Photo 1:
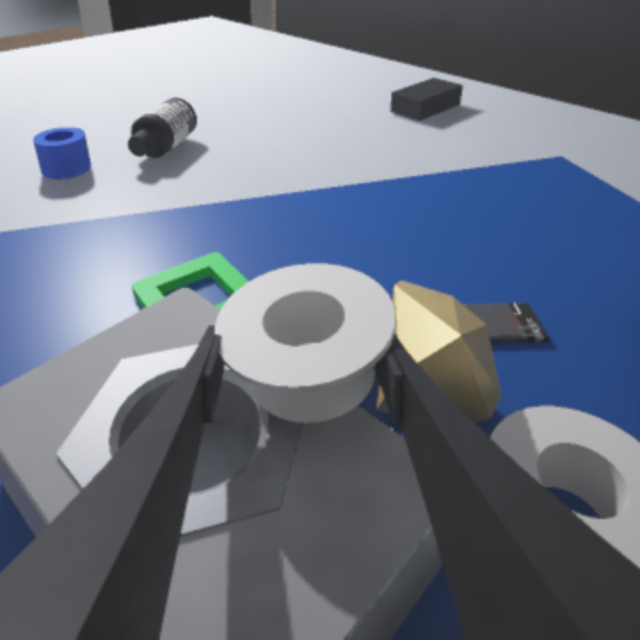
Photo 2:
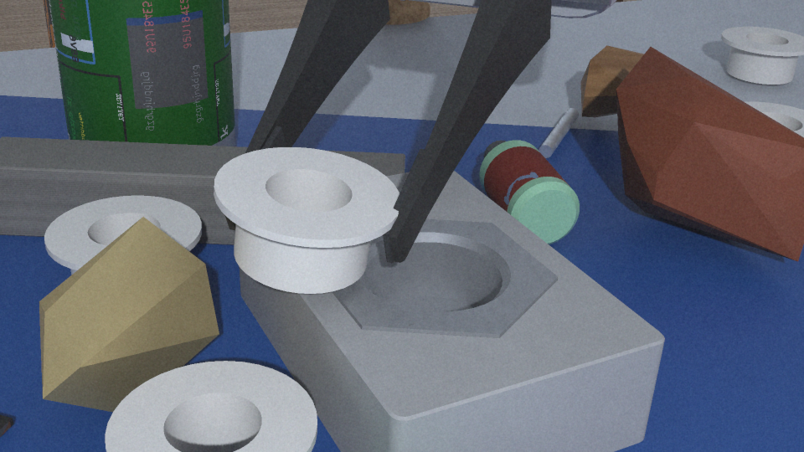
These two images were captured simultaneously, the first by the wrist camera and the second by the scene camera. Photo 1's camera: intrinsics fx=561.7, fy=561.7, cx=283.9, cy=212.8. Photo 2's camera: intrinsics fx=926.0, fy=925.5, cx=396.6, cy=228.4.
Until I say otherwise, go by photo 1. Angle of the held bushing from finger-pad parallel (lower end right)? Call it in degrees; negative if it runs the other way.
8
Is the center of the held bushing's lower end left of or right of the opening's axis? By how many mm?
right, 31 mm
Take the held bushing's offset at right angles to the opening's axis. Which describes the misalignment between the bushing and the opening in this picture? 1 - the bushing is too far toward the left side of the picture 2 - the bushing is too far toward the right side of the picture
2
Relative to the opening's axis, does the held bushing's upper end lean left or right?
left
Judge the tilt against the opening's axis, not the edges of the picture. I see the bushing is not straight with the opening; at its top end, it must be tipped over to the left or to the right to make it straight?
It must be tipped to the right.
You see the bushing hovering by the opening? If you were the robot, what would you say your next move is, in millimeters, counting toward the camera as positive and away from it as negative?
+10 mm
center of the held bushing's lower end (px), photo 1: [311, 370]
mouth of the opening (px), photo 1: [189, 423]
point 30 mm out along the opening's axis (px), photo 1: [176, 328]
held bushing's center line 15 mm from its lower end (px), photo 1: [305, 326]
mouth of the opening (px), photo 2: [433, 269]
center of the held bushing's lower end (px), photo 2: [301, 255]
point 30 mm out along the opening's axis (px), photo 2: [440, 157]
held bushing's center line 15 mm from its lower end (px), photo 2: [307, 201]
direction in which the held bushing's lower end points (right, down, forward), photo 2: [-0.16, 0.85, 0.50]
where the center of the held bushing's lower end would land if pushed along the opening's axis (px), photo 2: [301, 269]
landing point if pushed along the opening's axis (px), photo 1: [311, 382]
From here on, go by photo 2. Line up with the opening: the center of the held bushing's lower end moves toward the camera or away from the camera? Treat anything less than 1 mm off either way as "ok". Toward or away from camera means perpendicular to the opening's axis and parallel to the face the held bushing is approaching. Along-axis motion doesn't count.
away
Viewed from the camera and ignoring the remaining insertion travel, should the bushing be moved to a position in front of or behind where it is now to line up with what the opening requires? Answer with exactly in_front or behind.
behind
